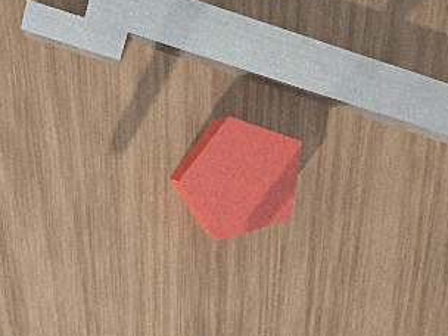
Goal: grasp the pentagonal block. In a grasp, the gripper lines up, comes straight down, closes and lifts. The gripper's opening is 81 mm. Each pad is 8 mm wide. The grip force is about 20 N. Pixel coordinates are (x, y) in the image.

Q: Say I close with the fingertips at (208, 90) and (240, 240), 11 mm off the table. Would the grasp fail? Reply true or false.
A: false
